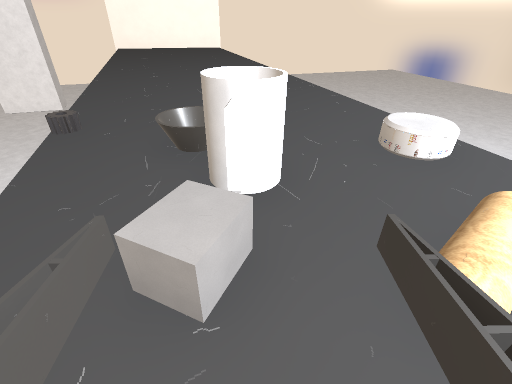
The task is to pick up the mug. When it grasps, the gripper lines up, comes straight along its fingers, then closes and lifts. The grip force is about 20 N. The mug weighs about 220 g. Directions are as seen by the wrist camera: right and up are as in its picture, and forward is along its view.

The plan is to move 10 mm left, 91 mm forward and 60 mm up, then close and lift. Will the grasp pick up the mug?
Yes
